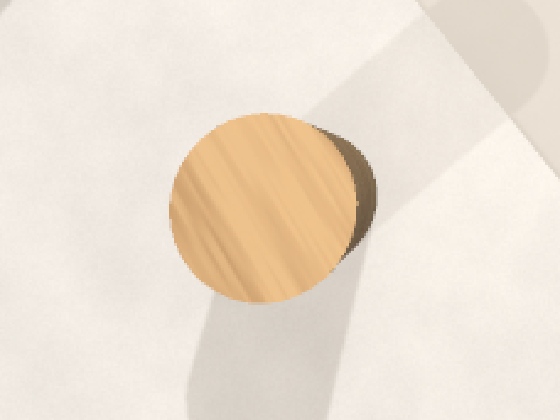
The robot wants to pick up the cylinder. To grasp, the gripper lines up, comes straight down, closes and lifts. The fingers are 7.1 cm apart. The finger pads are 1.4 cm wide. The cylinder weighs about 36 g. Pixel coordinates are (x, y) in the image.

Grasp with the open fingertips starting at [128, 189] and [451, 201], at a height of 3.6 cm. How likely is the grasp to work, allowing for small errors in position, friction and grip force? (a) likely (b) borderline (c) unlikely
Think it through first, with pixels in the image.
Way in: clear.
The fingers overlap it by 2.8 cm from their tips.
Width at the pads: 3.4 cm
Once gripped, the pads press on it head-on.
Weight: about 36 g
Center of mass: [291, 200], 0.2 cm horizontally from the middle of where it's gripped
The pads can hold that.
Answer: a
